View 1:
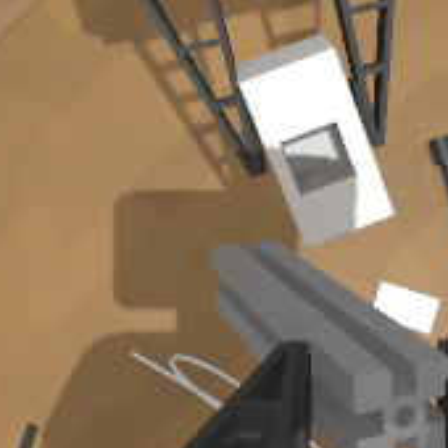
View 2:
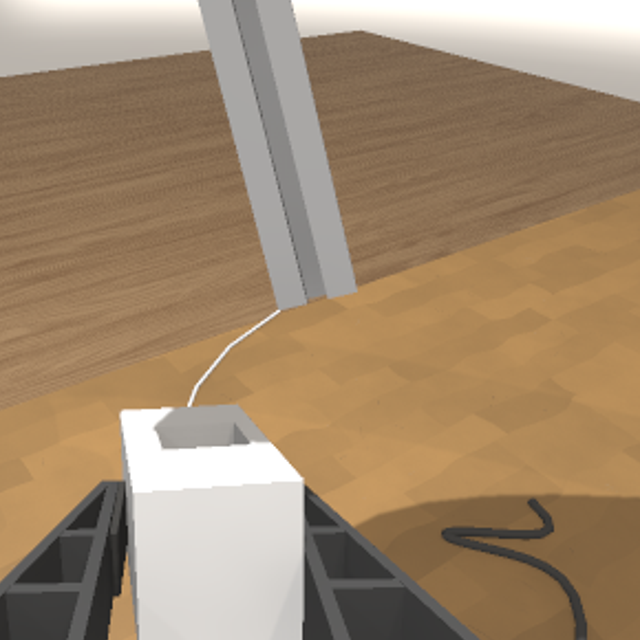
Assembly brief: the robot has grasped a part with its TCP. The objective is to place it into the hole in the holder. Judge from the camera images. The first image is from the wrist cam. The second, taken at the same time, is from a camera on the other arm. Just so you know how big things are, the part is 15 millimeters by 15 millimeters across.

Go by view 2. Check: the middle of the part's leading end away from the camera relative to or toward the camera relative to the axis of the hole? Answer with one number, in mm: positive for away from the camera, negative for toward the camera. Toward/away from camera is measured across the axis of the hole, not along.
+18.3
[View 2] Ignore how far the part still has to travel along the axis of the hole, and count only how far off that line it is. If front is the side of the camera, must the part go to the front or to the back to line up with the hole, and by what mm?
To the front, 18.3 mm.
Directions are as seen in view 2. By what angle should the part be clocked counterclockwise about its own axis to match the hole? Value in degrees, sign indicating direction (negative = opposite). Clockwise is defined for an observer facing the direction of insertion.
+19
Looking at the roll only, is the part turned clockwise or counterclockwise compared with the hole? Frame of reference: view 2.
Clockwise
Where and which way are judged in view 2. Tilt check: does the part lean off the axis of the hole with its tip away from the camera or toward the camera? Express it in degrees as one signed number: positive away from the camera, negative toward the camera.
+6
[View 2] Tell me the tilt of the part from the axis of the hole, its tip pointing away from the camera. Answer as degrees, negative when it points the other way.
+6
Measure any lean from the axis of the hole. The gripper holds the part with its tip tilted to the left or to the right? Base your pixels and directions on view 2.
The tip is tilted to the right.
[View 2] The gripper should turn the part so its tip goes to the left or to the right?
So the tip goes to the left.
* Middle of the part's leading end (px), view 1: [245, 273]
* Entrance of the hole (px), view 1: [318, 159]
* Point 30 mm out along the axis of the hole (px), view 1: [333, 193]
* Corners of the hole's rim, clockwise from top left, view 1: [279, 142], [336, 121], [356, 174], [300, 196]
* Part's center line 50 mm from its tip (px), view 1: [316, 338]
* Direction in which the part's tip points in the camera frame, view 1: [-0.39, -0.16, 0.91]
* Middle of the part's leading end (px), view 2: [318, 292]
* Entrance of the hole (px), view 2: [200, 435]
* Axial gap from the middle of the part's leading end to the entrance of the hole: 24.0 mm
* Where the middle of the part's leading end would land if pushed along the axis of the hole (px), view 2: [317, 410]
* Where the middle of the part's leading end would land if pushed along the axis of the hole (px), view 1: [242, 238]
